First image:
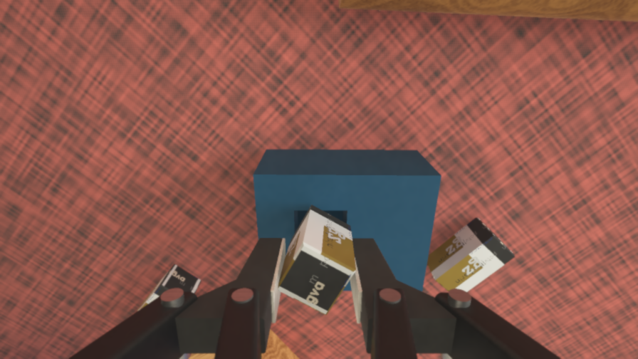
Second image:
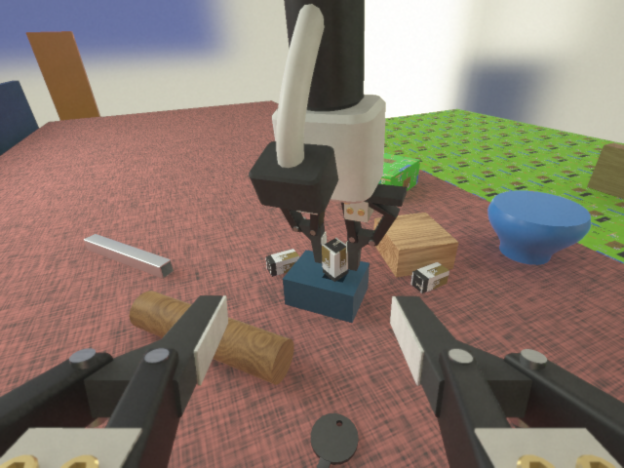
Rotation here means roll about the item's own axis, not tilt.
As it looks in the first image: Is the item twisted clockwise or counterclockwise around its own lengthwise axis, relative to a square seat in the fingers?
Clockwise
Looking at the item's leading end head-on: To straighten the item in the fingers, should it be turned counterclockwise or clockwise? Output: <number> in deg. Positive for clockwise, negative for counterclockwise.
+29
